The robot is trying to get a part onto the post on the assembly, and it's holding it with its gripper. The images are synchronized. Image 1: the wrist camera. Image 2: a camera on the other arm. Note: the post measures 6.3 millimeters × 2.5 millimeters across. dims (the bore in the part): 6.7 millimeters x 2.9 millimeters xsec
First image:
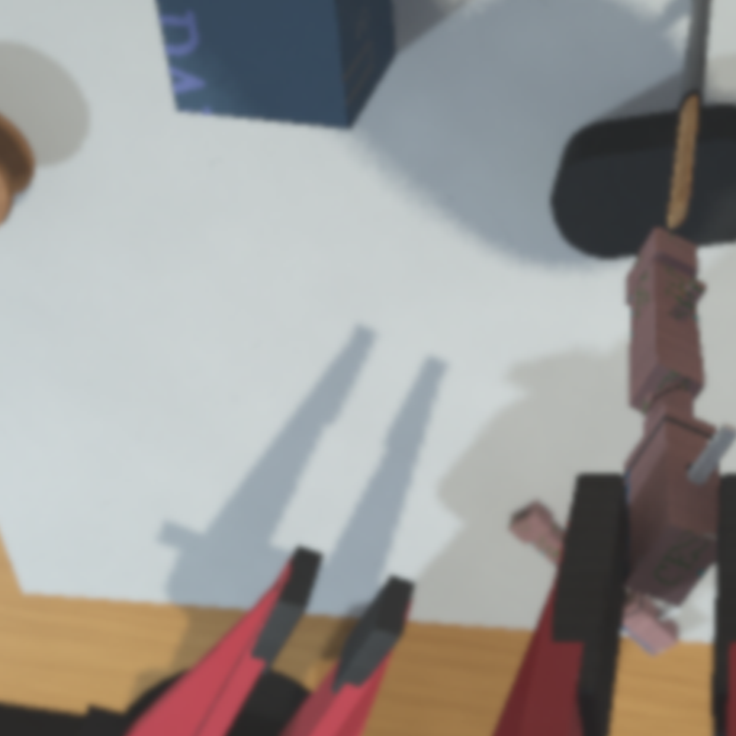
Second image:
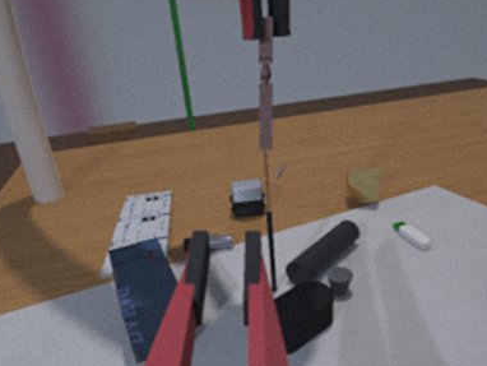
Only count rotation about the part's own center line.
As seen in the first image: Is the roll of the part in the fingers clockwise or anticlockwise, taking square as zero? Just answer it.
Clockwise
